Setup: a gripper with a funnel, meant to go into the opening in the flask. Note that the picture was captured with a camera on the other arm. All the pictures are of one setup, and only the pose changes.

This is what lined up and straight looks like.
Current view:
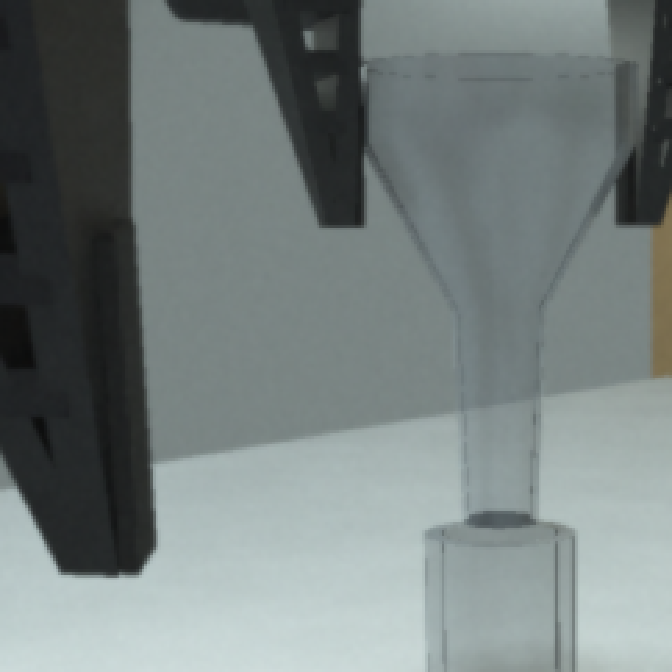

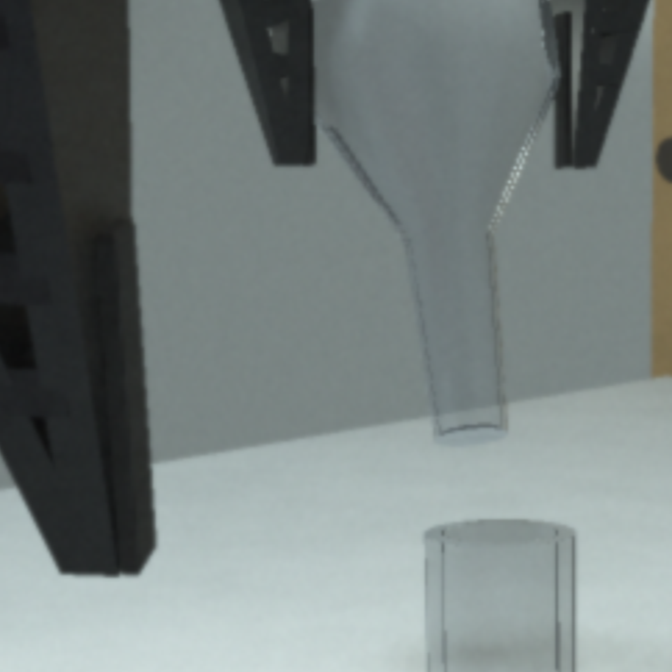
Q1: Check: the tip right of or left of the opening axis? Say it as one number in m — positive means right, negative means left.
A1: -0.0039
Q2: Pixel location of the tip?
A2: [471, 437]
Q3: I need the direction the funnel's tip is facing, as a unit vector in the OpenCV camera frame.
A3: [0.12, 0.97, -0.19]

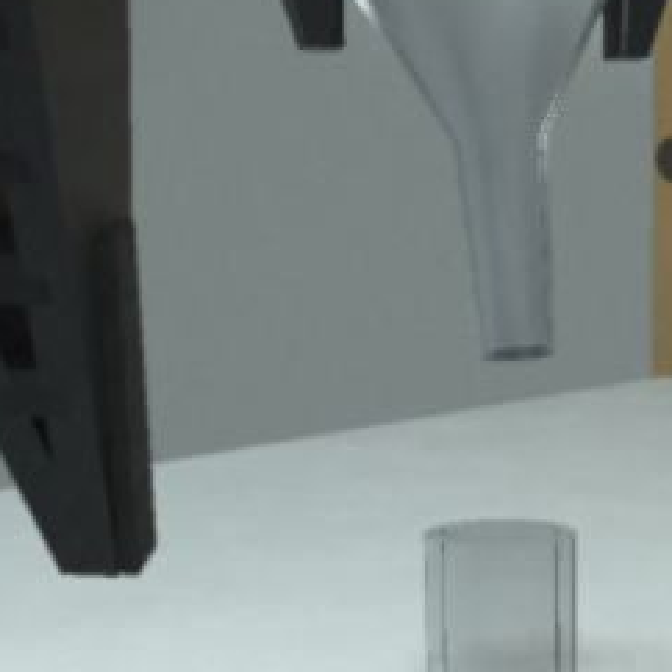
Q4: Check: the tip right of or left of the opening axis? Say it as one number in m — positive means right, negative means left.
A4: 0.0026
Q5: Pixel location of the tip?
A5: [517, 356]
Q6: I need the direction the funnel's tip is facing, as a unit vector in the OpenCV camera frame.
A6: [0.08, 0.98, 0.19]

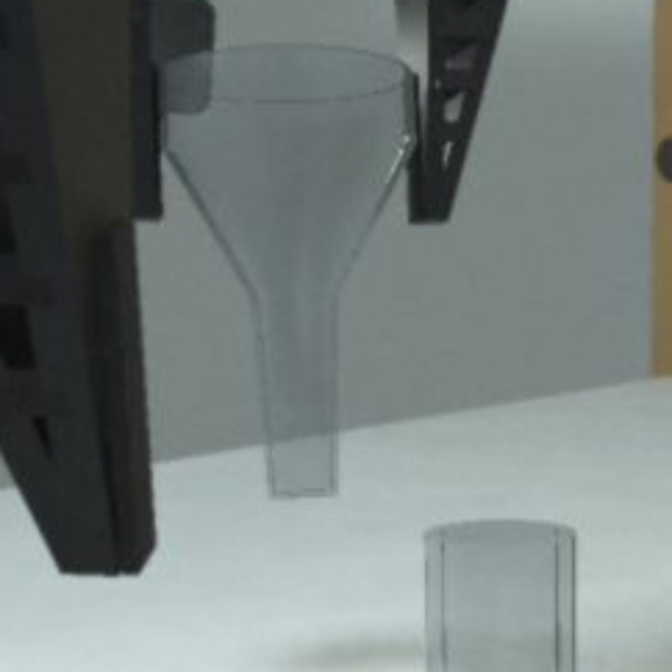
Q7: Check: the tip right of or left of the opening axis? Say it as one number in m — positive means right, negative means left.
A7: -0.0279
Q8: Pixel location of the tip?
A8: [304, 496]
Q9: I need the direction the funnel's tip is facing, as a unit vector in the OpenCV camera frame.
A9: [0.04, 1.00, 0.02]

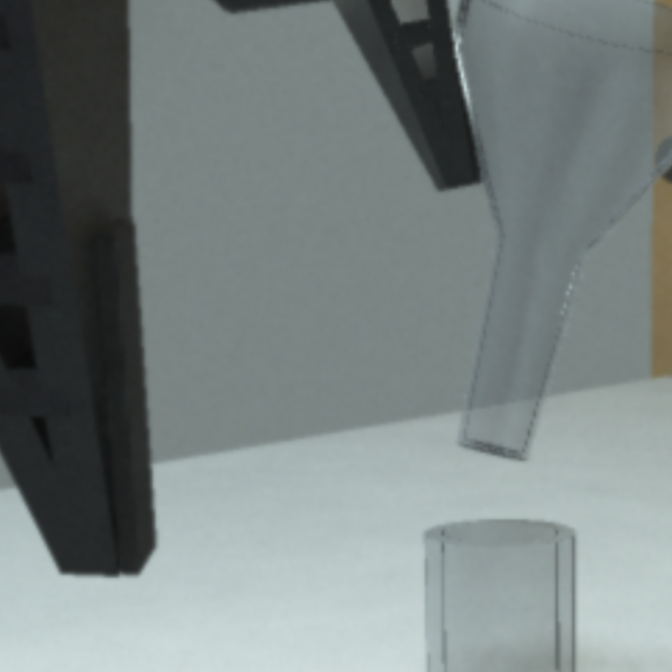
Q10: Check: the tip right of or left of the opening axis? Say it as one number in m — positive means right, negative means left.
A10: -0.0010
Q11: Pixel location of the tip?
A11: [492, 452]
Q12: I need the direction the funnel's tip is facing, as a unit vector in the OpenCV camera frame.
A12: [-0.24, 0.97, 0.08]
